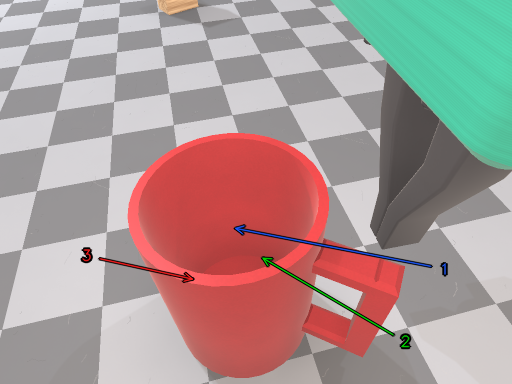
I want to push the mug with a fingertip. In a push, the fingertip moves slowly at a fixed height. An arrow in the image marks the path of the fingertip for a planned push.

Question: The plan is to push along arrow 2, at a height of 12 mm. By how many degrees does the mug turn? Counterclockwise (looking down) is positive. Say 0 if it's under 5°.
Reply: 30
